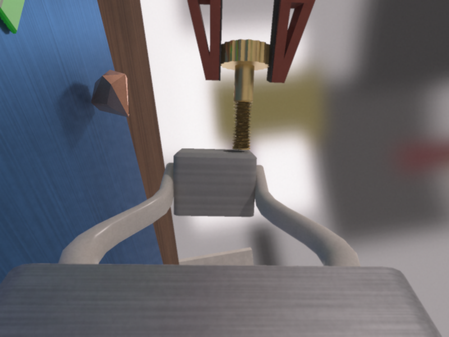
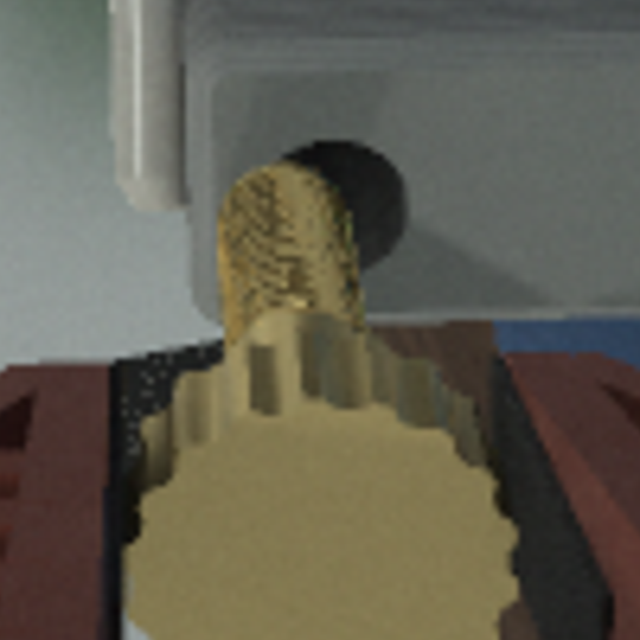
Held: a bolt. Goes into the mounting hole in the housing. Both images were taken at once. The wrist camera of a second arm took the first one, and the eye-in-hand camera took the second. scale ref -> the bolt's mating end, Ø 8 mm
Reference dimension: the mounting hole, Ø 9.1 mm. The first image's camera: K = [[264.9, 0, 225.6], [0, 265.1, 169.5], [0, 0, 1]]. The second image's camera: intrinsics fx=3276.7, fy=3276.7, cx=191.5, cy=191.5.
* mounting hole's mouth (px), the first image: (233, 151)
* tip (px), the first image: (241, 149)
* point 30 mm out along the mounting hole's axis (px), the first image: (236, 75)
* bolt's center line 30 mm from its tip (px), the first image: (244, 73)
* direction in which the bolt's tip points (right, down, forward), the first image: [-0.03, 0.98, 0.18]
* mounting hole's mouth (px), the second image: (332, 209)
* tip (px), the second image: (282, 220)
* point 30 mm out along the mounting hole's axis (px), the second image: (368, 457)
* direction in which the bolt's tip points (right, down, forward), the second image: [-0.02, -0.42, 0.91]
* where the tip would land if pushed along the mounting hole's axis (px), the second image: (281, 213)
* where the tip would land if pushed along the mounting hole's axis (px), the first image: (241, 151)

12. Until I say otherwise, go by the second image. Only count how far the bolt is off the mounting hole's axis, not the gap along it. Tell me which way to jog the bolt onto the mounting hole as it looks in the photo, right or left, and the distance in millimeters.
Right, 3.0 millimeters
